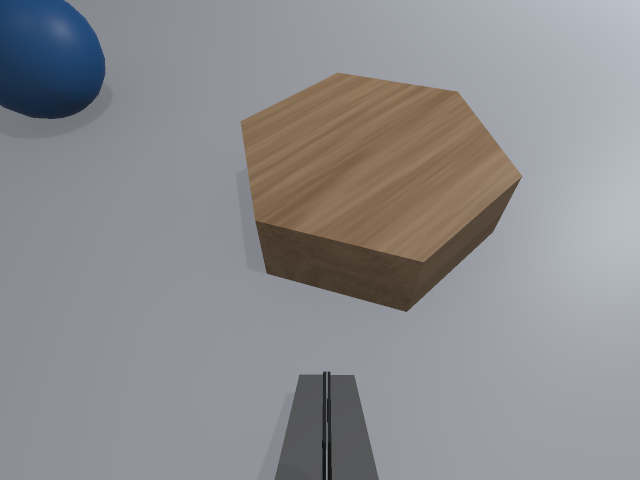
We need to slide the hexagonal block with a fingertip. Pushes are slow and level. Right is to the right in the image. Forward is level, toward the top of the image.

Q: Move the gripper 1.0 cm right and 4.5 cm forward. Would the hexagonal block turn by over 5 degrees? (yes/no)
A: no
